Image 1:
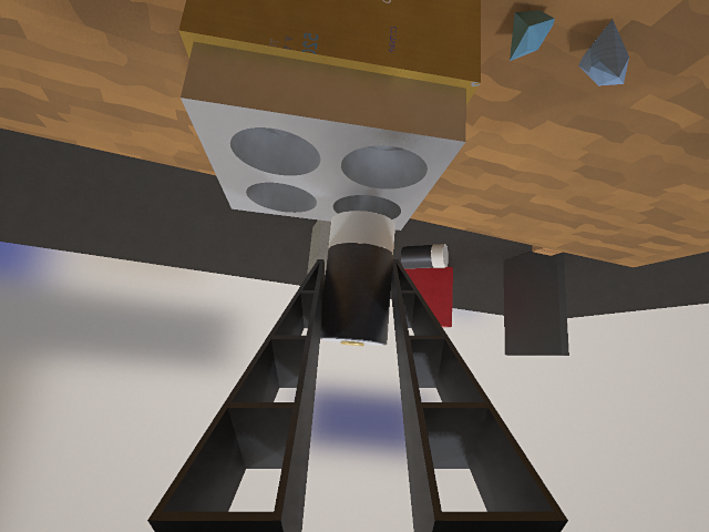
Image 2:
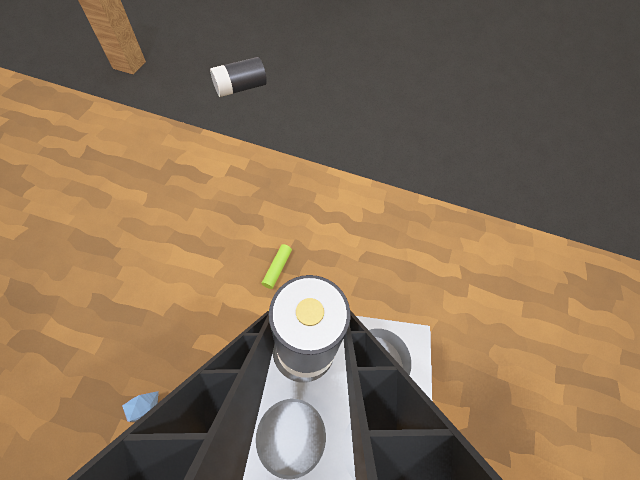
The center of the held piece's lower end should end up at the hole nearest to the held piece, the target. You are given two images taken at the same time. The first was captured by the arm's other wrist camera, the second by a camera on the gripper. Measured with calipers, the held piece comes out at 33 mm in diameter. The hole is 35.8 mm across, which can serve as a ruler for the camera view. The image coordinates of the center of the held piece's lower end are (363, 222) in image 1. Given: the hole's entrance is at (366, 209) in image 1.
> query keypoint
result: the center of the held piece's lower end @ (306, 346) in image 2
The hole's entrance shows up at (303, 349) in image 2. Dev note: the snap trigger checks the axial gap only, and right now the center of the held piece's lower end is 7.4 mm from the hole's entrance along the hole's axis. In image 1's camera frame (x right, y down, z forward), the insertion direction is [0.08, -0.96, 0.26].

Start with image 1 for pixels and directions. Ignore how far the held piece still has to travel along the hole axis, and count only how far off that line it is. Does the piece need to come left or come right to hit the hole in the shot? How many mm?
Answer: Right, 1.3 mm
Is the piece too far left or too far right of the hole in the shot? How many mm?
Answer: Left, 1.3 mm
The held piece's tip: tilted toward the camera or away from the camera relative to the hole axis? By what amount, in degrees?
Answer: 0°
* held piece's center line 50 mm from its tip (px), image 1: (354, 319)
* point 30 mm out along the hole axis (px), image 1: (362, 265)
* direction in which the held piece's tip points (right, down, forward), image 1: [0.09, -0.96, 0.26]
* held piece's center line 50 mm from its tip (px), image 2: (309, 320)
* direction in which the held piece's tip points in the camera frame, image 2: [-0.06, 0.49, 0.87]
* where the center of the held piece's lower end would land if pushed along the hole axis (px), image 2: (306, 348)
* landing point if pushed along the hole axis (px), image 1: (364, 209)
